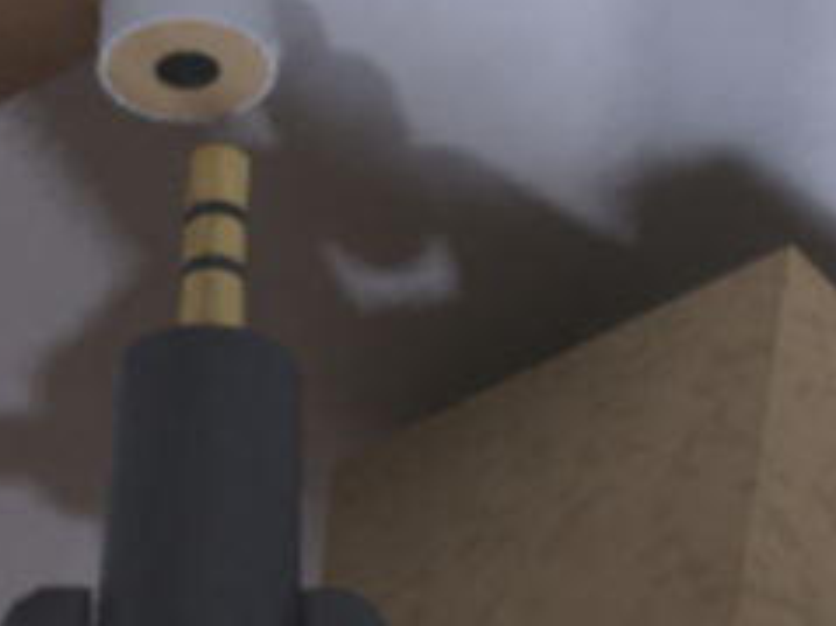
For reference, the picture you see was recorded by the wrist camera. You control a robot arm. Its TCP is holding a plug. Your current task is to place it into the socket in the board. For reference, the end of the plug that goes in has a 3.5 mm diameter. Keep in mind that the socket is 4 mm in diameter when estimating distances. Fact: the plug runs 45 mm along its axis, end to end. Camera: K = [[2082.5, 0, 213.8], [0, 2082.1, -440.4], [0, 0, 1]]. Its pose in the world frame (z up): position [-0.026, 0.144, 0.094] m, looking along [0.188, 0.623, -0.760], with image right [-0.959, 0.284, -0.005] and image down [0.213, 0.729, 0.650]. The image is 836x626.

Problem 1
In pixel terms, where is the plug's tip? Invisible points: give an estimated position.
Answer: (219, 155)
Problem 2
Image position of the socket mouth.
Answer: (187, 70)
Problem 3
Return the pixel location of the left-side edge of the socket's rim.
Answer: (153, 69)
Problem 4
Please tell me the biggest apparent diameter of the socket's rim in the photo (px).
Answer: 67 px
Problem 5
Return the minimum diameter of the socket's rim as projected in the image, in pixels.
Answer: 40 px
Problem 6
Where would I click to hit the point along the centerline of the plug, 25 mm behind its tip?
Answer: (200, 580)
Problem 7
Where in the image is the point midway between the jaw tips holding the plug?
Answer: (195, 598)
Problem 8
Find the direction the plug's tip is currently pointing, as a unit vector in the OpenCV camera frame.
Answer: [0.04, -0.62, 0.79]
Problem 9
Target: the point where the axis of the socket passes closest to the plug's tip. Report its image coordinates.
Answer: (186, 126)
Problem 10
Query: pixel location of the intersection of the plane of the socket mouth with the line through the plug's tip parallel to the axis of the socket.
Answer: (219, 99)
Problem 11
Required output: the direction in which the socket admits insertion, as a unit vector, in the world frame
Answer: [0.00, 0.00, -1.00]
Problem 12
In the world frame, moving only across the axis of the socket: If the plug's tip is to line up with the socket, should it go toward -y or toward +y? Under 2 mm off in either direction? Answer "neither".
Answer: -y
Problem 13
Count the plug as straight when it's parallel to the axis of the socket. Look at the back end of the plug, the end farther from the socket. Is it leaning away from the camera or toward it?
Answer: Toward it
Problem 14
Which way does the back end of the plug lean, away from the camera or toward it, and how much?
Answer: Toward the camera, 2 degrees.
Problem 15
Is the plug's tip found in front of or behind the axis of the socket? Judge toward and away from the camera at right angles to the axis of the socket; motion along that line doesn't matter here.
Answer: behind
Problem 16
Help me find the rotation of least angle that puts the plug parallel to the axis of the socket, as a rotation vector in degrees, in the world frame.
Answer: [-3, -1, 0]
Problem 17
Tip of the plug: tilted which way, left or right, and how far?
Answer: 2° to the right
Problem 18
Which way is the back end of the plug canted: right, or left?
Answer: It's canted left.
